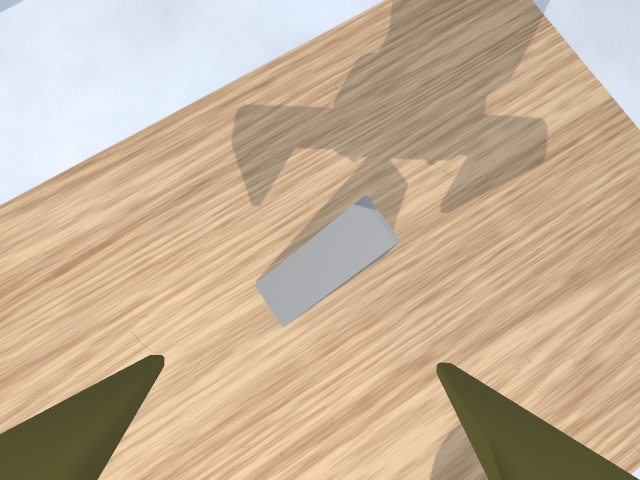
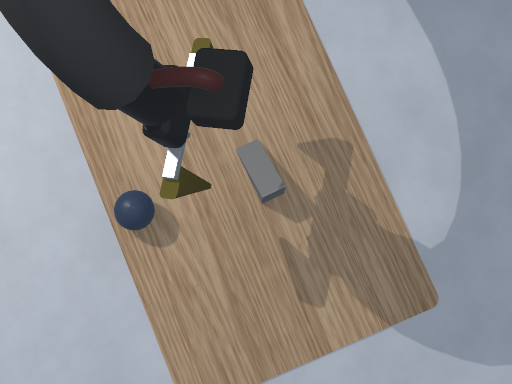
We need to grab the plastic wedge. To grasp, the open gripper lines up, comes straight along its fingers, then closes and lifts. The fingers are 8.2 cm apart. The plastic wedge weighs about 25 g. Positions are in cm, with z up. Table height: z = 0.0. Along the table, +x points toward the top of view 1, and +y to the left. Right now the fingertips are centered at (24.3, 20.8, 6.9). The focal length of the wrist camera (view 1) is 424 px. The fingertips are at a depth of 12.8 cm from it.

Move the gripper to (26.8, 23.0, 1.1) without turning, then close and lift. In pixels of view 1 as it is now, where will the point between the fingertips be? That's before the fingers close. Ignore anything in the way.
(253, 297)

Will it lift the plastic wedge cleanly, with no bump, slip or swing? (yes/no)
no

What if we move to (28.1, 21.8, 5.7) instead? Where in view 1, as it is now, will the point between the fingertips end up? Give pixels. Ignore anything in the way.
(273, 250)

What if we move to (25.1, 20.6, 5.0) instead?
(307, 336)

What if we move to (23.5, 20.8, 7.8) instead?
(301, 397)

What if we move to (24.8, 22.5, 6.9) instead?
(244, 348)

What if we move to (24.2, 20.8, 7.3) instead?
(301, 369)

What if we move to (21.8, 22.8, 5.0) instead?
(238, 439)
